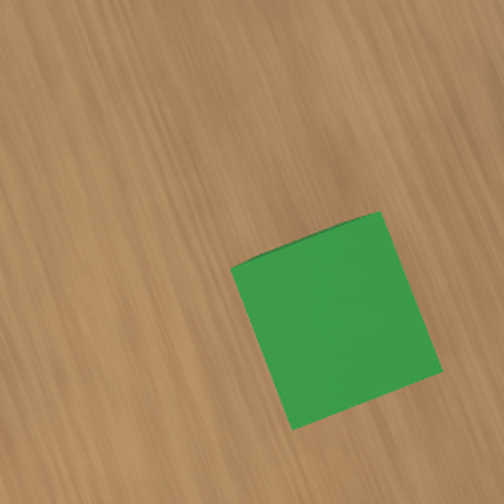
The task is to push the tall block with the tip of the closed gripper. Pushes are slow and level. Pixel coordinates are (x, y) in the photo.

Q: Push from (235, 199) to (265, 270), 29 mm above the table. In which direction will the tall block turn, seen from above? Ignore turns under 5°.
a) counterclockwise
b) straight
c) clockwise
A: a
